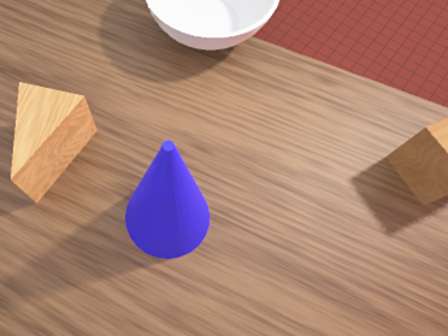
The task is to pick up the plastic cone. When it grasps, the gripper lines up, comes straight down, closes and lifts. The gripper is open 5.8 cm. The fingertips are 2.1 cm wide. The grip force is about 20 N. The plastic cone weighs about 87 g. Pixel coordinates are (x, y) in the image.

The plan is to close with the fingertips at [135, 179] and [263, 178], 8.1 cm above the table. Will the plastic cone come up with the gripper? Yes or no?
Yes
